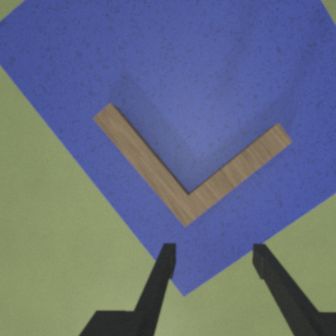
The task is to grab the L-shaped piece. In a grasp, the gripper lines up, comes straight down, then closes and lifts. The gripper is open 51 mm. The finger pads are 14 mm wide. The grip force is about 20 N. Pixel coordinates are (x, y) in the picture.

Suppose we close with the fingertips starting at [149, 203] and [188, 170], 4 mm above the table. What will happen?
It's held firmly, and lifts cleanly.
